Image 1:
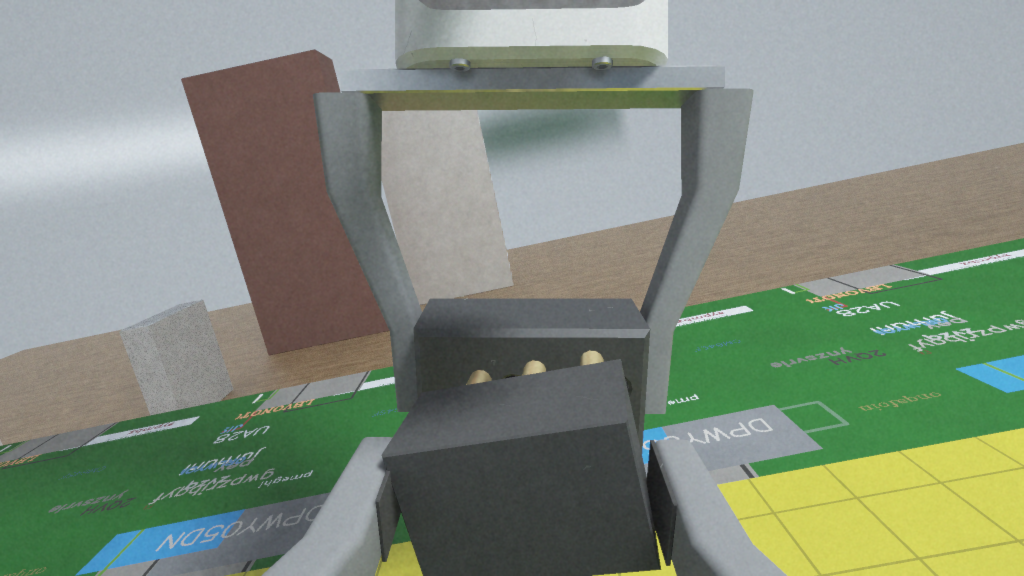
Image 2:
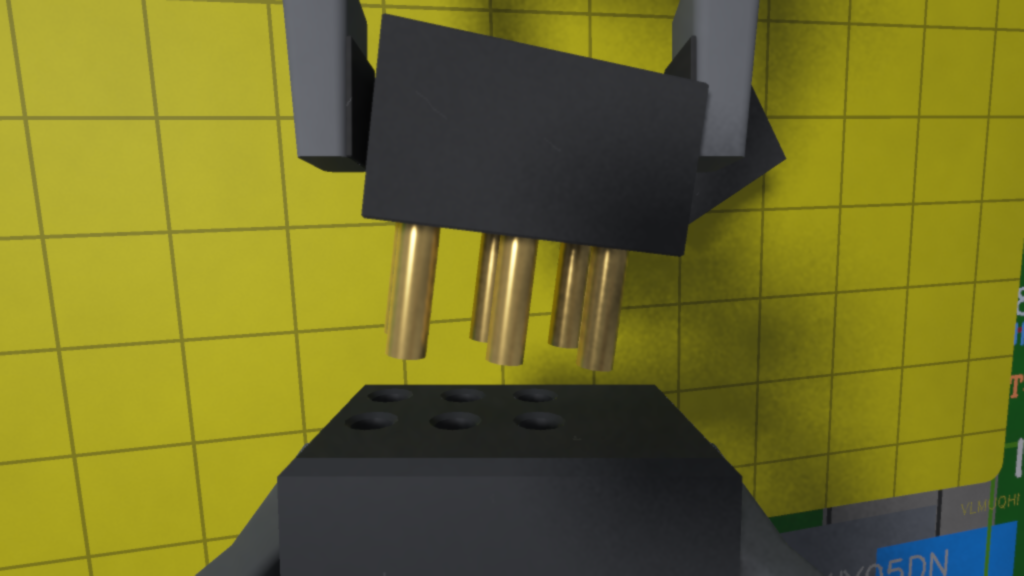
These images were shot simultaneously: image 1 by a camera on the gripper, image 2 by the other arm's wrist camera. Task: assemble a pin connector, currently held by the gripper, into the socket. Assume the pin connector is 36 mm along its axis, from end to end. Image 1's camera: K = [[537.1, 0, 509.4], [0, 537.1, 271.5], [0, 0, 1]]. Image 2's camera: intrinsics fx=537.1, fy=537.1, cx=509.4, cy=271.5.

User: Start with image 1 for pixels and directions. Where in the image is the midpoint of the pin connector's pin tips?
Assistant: (541, 396)

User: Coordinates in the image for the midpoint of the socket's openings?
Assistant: (564, 411)

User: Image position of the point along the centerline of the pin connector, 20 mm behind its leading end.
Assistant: (531, 451)

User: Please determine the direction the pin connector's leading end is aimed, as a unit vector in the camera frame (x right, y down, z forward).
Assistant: [0.15, -0.26, 0.95]

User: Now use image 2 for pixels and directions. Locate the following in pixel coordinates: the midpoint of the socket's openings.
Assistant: (459, 406)

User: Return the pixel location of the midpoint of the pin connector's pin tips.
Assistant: (494, 349)

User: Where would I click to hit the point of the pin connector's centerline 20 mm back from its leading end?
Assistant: (512, 200)

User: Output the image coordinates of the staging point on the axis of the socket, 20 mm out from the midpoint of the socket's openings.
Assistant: (458, 277)

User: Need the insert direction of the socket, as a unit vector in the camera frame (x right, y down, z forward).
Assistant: [0.00, 1.00, 0.07]

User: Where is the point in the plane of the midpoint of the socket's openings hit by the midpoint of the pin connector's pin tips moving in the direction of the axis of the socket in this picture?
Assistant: (494, 430)

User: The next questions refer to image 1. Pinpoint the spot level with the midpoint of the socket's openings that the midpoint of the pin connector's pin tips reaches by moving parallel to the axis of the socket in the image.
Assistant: (540, 373)

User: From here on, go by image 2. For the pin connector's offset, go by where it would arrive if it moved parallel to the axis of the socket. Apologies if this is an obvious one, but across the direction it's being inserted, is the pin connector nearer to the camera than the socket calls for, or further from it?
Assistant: nearer

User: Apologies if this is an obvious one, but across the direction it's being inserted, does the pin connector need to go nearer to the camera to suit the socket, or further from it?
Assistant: further

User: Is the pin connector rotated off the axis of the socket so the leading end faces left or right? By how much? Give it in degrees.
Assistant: 7° left

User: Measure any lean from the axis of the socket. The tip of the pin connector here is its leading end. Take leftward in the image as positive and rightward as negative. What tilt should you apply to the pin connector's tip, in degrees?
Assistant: -7°

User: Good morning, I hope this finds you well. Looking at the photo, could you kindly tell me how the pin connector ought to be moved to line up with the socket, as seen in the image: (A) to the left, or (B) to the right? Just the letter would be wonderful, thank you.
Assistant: A

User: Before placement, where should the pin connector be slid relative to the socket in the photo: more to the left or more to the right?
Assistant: It should be slid more to the left.

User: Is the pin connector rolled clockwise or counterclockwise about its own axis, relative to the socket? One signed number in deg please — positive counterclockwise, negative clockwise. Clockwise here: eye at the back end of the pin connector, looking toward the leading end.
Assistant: 14

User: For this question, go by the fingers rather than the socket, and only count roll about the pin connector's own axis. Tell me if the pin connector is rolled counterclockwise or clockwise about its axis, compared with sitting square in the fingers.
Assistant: Counterclockwise

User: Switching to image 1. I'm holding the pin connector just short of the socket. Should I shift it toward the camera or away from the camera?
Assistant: I should shift it away from the camera.
